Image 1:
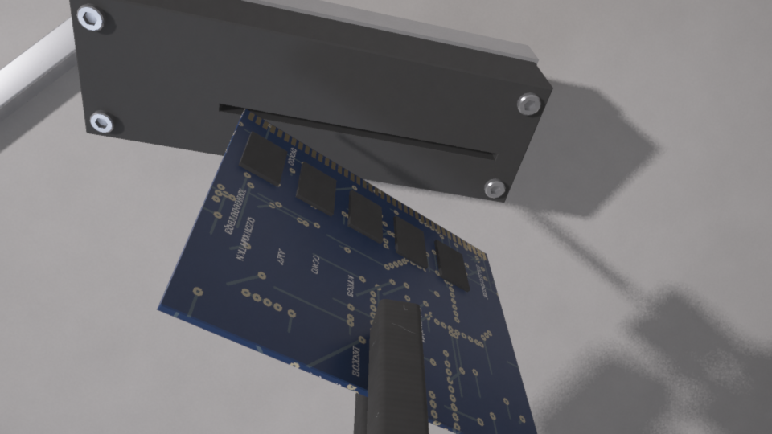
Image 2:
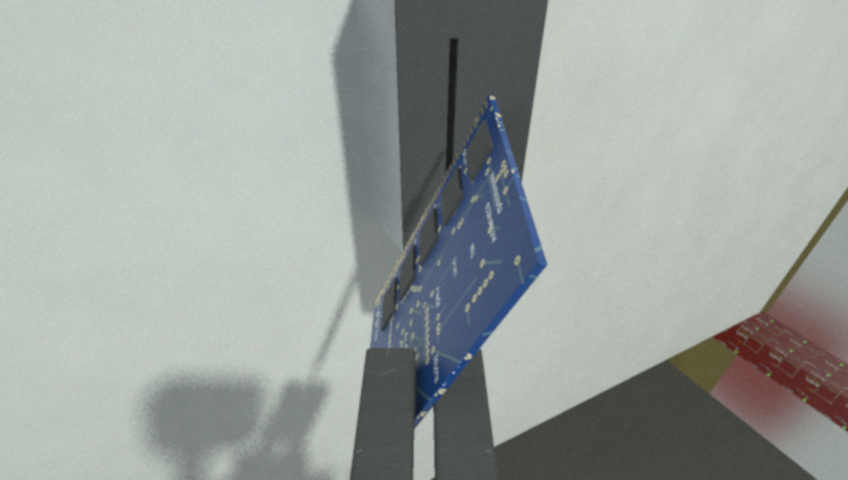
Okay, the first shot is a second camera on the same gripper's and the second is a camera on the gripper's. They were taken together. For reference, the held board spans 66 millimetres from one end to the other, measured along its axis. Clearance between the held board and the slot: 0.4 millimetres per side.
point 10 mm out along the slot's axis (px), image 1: (363, 150)
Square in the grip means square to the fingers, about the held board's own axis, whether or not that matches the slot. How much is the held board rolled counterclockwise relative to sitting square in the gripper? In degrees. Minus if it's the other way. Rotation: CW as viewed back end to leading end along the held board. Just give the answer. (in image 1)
-24
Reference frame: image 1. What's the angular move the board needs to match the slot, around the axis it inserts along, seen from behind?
24 degrees counterclockwise
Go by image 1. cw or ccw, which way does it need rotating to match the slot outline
ccw
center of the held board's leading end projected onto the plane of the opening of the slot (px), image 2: (425, 186)
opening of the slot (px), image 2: (449, 171)
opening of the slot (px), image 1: (363, 133)
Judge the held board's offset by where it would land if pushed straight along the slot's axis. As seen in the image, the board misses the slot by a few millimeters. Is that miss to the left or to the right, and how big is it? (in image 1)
To the right, 3.7 mm
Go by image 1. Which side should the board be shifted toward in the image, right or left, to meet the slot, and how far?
Left, 3.7 mm
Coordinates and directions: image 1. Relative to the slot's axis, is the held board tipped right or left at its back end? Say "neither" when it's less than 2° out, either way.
neither
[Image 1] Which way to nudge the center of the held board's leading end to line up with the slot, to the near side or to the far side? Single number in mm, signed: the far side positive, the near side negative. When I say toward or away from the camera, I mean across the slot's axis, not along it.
-8.7
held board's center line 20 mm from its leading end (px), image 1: (378, 235)
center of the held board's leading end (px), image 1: (377, 190)
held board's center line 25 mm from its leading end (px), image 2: (425, 269)
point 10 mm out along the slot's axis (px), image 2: (450, 187)
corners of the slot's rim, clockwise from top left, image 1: (224, 104), (493, 153), (491, 160), (223, 112)
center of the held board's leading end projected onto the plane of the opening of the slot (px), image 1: (376, 159)
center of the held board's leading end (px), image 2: (425, 215)
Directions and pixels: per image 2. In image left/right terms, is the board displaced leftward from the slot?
Yes
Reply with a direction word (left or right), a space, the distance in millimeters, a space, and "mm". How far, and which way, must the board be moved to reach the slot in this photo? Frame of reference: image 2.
right 8.0 mm
